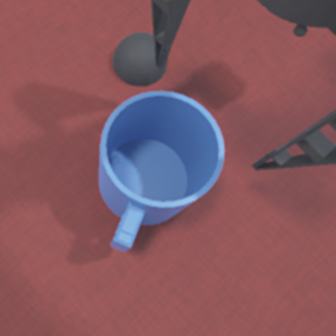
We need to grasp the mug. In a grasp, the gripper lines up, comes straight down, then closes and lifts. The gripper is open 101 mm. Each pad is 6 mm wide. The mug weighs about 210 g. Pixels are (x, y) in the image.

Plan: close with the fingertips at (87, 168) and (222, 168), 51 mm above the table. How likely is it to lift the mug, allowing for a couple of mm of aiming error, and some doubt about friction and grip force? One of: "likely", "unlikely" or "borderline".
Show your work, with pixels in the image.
Way in: clear.
The fingers overlap it by 30 mm from their tips.
Width at the pads: 80 mm
Once gripped, the pads press on it head-on.
Weight: about 210 g
Center of mass: (147, 174), 2 mm horizontally from the middle of where it's gripped
The pads can hold that.
Answer: likely
